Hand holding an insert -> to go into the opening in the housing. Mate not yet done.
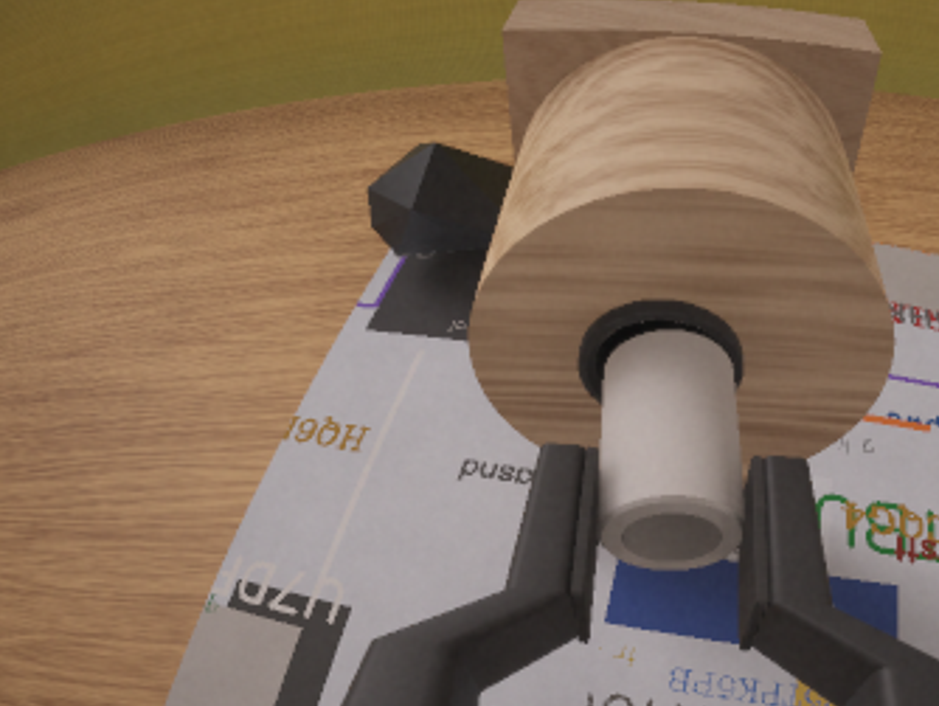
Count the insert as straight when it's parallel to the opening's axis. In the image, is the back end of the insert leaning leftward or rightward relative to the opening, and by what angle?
Rightward, 2.1°

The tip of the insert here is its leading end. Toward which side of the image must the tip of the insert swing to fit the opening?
Right

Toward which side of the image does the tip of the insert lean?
Left

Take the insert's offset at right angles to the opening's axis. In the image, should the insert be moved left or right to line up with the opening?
Left

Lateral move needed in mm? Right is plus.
-1.4 mm
